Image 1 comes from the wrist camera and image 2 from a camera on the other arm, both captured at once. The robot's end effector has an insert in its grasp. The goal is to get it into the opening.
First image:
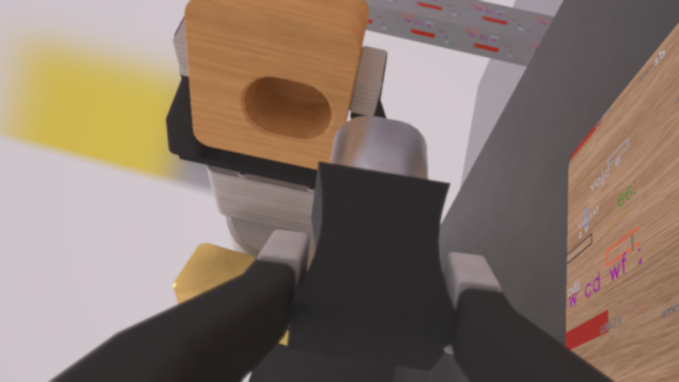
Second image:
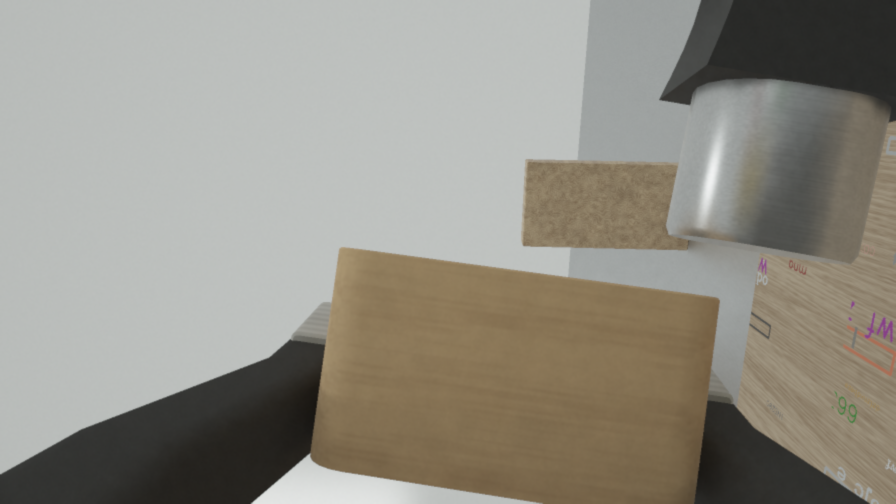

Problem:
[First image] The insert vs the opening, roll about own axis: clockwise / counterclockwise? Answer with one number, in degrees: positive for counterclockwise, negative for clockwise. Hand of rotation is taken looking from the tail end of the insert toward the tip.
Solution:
1

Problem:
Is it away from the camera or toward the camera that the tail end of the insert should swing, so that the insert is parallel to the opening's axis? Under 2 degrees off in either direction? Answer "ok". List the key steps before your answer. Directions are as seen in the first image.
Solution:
Tip at (380, 144)
50 mm back along its center line: (371, 276)
If it were straight, that would be at (365, 265)
The difference has a component of 9.7 px away from the camera
At about 2.57 px/mm, that's 9.7 / 2.57 = 3.8 mm
Its tail end leans asin(3.8 / 50) = 4° that way, so its tip points toward the camera
So: toward

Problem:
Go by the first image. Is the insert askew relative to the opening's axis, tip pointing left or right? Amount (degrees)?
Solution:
left, 3 degrees

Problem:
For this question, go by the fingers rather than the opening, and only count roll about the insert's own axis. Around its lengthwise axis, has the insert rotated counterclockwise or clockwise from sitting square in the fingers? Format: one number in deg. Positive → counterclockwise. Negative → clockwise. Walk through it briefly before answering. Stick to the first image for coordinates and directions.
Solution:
Across its tip, its midline runs from (337, 136) to (422, 151)
Square in the fingers, that would run from (336, 139) to (423, 148)
So it's rolled about 5° clockwise
So: -5

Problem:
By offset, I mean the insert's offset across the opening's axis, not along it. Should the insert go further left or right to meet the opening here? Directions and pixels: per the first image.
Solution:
left

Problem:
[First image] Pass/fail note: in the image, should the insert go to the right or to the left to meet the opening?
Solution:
To the left
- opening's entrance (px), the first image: (287, 111)
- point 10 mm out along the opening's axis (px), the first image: (280, 127)
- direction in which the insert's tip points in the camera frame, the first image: [0.10, -0.74, 0.66]
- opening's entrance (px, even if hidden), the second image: (557, 278)
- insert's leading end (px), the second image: (755, 249)
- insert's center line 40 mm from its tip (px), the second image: (806, 11)
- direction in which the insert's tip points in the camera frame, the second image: [-0.18, 0.98, 0.06]
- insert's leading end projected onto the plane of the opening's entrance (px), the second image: (748, 304)
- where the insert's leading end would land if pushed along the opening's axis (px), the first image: (382, 127)
